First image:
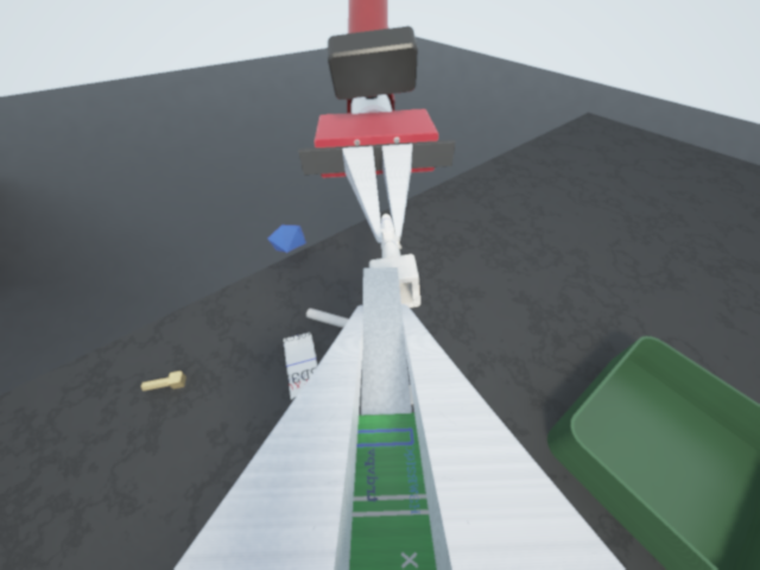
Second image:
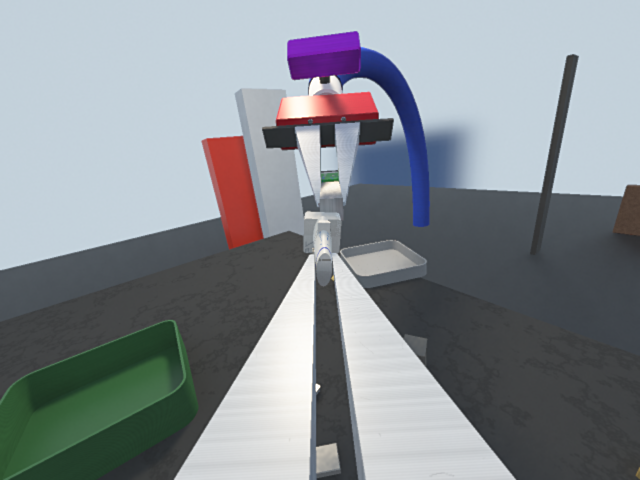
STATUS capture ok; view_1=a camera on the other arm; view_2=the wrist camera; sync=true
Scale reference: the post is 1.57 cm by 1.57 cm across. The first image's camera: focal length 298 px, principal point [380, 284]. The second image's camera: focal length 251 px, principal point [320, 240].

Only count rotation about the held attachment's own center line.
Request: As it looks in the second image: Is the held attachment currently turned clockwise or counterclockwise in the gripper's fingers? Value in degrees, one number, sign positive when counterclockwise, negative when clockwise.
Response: -6
